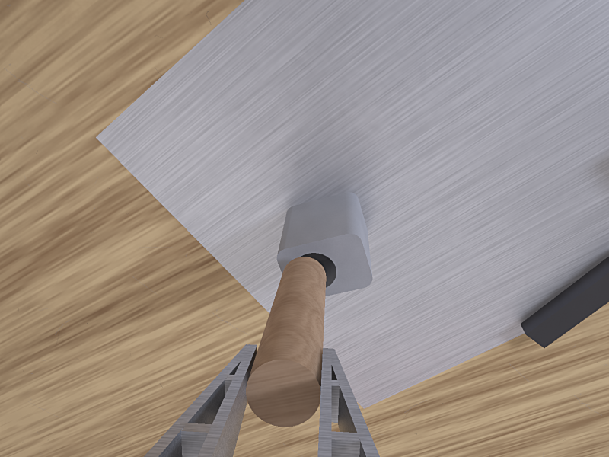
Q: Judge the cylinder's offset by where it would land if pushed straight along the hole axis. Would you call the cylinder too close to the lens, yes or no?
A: Yes

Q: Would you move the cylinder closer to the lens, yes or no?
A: No

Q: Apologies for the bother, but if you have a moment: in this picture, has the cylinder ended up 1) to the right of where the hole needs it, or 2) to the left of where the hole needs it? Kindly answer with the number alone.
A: 2

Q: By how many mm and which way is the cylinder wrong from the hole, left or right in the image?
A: 6 mm left

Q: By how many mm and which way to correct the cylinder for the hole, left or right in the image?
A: 6 mm right

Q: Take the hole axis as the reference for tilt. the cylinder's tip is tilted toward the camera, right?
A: no

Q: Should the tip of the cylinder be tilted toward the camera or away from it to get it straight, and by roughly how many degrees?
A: Toward the camera, 15°
